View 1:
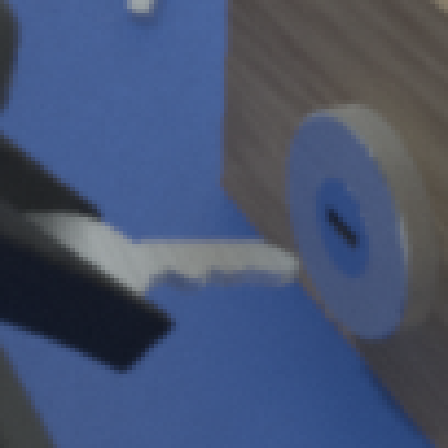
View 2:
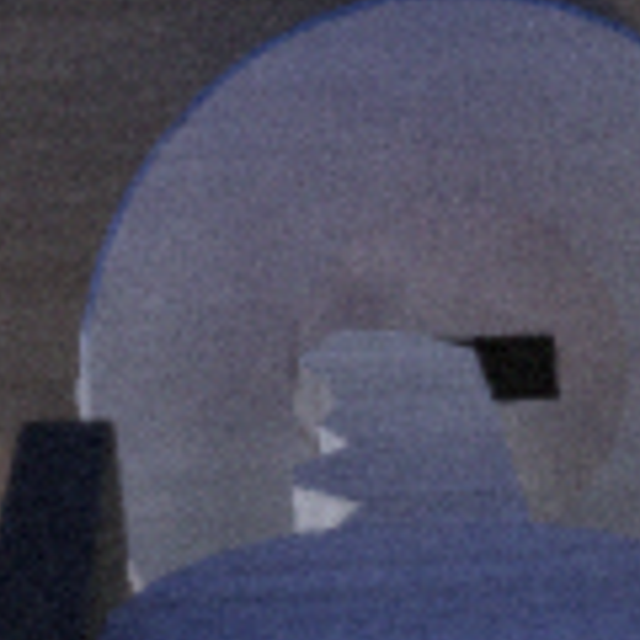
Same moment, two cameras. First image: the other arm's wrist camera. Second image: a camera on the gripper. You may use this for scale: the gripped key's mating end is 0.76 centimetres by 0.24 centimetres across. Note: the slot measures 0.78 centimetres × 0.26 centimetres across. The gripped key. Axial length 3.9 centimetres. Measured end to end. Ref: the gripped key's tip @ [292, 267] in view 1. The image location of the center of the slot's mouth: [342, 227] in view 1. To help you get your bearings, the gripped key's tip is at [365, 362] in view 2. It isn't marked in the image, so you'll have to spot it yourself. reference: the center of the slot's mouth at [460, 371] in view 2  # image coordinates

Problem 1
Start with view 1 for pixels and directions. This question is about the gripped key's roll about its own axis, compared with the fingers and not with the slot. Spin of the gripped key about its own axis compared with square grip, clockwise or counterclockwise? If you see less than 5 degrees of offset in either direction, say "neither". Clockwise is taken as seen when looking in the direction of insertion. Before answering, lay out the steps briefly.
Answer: Across its tip, its midline runs from [290, 275] to [295, 260]
Square in the fingers, that would run from [289, 274] to [295, 260]
So it's rolled about 1° counterclockwise
Answer: neither
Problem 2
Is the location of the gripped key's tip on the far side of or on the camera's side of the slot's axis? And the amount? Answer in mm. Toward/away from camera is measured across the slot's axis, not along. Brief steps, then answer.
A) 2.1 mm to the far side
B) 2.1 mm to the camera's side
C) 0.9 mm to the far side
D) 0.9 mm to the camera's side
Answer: Tip at [292, 267], slot at [342, 227]
Gap along the axis ≈ 9.2 mm
Pushed straight in, it lands at [355, 249]
Its miss has a component of 7.3 px towards the camera
Scale that way ≈ 3.47 px/mm
Offset = 7.3 / 3.47 = 2.1 mm
Answer: B
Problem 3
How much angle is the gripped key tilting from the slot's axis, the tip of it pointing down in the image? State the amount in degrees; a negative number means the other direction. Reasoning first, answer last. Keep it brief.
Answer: Tip at [292, 267]
20 mm back along its center line: [148, 269]
If it were straight, that would be at [146, 309]
The difference has a component of 38.5 px up in the image
At about 8.31 px/mm, that's 38.5 / 8.31 = 4.6 mm
Its rear end leans asin(4.6 / 20) = 13° that way, so its tip points down in the image
Answer: 13
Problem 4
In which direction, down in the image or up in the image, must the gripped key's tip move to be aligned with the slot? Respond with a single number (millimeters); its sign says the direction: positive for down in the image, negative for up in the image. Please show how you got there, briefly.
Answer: Tip at [292, 267], slot at [342, 227]
Gap along the axis ≈ 9.2 mm
Pushed straight in, it lands at [355, 249]
Its miss has a component of 24.5 px down in the image
Scale that way ≈ 7.7 px/mm
Offset = 24.5 / 7.7 = 3.2 mm
Answer: -3.2
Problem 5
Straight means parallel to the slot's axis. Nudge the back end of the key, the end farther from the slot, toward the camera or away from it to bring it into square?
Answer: Away from it
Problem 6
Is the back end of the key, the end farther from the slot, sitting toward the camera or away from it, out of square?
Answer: Toward the camera
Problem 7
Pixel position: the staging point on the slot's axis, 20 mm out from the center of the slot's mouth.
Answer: [202, 267]
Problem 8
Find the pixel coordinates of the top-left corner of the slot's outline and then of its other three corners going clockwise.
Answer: [327, 203], [358, 236], [356, 252], [326, 219]
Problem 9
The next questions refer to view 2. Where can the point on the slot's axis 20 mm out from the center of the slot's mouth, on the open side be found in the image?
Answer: [474, 396]
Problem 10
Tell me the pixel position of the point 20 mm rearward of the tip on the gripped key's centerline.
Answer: [407, 563]
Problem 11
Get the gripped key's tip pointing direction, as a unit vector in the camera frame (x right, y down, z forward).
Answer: [-0.09, -0.03, 1.00]
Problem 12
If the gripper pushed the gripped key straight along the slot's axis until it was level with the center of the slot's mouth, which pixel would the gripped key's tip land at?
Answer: [367, 353]
